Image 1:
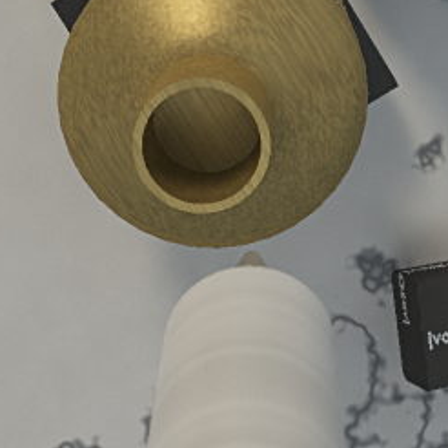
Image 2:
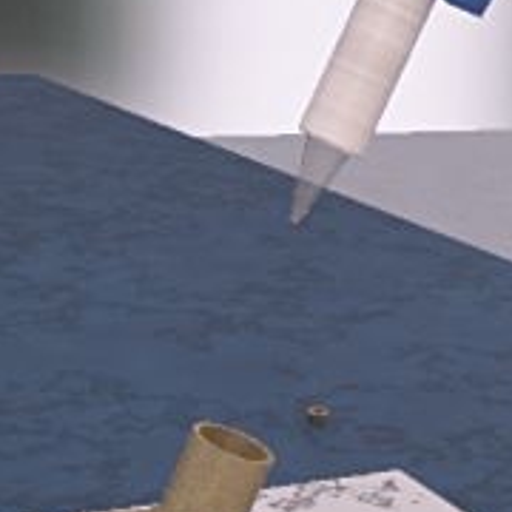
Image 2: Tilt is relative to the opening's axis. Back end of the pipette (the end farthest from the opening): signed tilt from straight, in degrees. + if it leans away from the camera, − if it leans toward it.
5.7°

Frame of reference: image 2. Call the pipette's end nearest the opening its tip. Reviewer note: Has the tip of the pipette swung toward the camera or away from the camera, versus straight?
The tip has swung 5.7° toward the camera.

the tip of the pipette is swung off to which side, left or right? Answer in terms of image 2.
left

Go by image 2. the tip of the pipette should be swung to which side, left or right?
right

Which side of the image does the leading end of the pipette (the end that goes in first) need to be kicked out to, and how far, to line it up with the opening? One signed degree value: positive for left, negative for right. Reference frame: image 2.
-1.6°

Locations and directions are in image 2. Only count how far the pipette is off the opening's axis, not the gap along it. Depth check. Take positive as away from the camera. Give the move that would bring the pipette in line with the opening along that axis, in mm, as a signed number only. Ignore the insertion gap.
-3.7

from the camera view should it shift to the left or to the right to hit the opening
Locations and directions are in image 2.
to the right
